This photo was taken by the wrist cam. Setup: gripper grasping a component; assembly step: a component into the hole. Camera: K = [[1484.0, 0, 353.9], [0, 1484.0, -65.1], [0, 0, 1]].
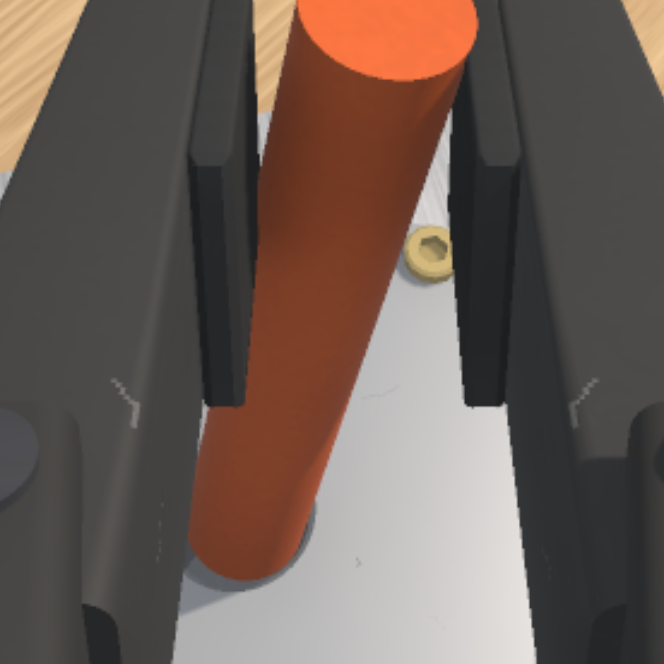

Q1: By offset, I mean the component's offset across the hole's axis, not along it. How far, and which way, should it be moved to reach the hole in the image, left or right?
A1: 1 mm left
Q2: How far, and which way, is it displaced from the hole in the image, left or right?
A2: 1 mm right
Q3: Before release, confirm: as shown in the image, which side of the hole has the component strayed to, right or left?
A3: Right
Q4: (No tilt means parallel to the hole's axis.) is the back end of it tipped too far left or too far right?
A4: right
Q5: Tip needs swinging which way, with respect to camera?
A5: Away from the camera.
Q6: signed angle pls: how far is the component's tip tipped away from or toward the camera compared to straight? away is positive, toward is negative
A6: -5°
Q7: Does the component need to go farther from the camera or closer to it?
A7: Farther from the camera, by 1 mm.
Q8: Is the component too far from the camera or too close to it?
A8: Too close to the camera, by 1 mm.
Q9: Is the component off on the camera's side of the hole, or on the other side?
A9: the camera's side
